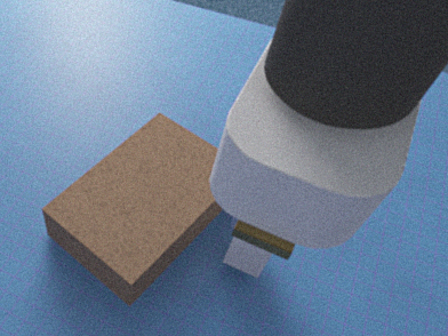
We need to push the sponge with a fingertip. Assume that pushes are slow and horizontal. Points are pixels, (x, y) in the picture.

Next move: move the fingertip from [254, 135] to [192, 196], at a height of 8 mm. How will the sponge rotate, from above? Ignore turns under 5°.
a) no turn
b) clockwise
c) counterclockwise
b
